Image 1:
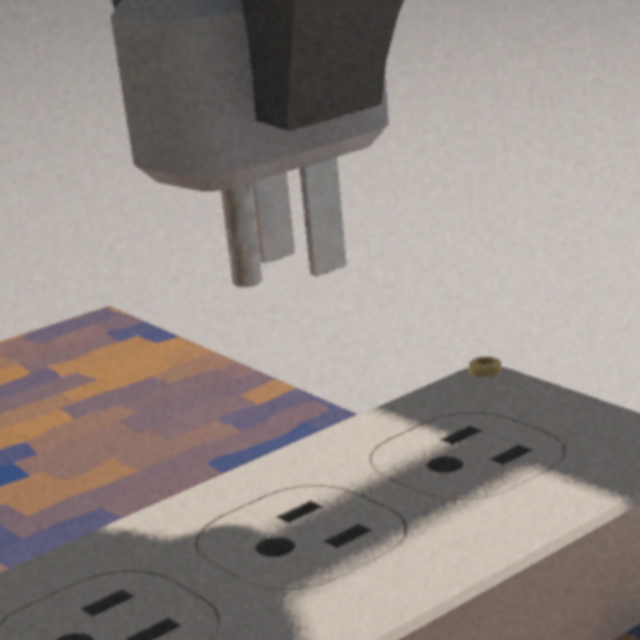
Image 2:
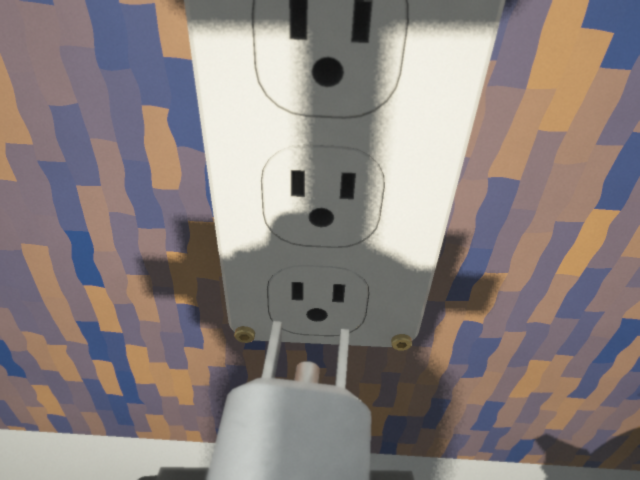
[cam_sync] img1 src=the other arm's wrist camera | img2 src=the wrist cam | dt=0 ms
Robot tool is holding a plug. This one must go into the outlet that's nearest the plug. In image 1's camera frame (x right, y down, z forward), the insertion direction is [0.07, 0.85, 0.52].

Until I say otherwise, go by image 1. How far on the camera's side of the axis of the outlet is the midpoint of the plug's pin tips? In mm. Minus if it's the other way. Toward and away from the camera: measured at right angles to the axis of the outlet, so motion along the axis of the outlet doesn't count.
-1
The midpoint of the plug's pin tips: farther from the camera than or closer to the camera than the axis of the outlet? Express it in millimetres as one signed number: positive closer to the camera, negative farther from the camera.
-1
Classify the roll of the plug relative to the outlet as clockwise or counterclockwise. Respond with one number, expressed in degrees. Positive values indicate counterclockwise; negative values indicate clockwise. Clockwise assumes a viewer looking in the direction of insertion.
-1
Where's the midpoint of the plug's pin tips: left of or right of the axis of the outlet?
left
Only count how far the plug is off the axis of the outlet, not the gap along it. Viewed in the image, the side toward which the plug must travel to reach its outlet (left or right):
Right
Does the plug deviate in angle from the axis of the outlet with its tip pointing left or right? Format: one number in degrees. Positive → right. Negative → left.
+2
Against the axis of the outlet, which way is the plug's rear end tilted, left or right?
left
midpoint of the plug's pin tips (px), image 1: (277, 274)
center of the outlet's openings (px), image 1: (301, 534)
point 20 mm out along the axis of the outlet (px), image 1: (293, 429)
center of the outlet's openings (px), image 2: (322, 200)
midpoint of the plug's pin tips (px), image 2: (309, 349)
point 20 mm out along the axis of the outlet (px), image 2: (319, 254)
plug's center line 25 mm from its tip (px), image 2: (292, 476)
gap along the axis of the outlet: 46 mm
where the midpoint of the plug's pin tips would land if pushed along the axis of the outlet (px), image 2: (318, 201)
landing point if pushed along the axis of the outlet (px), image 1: (296, 533)
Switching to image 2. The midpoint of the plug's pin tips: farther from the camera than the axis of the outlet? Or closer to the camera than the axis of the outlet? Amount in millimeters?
0 mm
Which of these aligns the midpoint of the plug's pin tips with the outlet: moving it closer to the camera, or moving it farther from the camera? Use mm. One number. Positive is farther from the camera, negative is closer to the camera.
0
